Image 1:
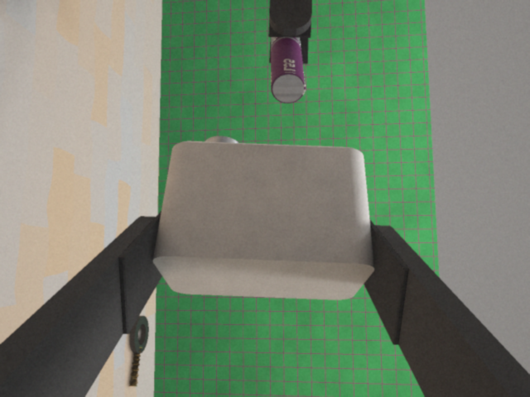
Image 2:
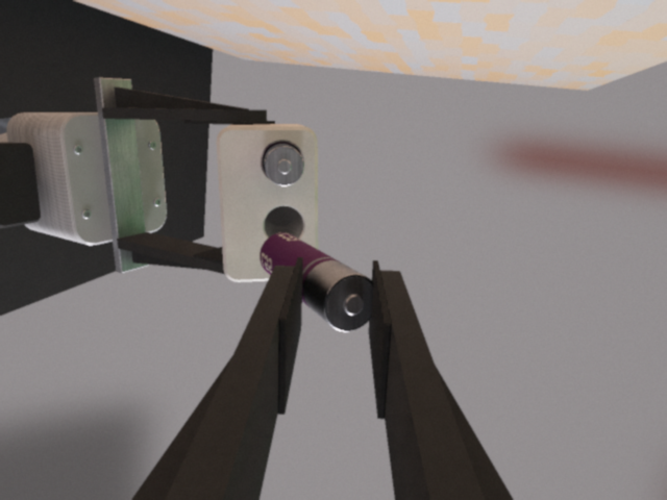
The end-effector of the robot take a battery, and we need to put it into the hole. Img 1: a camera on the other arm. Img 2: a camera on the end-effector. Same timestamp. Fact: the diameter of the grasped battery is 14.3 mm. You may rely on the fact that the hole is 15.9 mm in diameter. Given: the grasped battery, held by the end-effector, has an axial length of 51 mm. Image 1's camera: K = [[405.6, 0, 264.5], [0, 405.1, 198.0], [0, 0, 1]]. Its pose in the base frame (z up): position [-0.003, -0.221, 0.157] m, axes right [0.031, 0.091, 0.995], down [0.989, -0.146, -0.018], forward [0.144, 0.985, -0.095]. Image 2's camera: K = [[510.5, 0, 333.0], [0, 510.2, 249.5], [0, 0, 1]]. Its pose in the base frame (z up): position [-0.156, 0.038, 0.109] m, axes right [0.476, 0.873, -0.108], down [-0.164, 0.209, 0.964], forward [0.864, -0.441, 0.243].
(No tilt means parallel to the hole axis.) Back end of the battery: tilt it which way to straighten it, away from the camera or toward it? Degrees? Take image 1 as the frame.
Toward the camera, 17°
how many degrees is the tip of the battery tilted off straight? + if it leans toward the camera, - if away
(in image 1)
+17°
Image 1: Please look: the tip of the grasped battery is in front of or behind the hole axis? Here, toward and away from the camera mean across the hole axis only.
In front
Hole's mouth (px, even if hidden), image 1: (287, 182)
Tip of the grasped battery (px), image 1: (288, 88)
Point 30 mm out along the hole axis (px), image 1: (288, 118)
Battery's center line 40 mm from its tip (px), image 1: (285, 46)
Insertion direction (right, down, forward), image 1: [-0.04, 0.88, -0.47]
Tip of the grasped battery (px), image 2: (280, 254)
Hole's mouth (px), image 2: (284, 225)
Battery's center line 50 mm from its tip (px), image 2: (352, 303)
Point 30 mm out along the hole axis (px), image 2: (288, 244)
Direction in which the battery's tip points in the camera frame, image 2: [-0.43, -0.22, 0.88]
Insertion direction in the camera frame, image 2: [-0.14, -0.26, 0.95]
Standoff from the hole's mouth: 43.0 mm
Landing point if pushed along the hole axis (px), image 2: (276, 225)
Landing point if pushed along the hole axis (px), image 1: (287, 178)
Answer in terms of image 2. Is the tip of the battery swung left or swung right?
It's swung left.
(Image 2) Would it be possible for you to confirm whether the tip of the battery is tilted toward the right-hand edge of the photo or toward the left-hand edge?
It is tilted toward the left-hand edge.
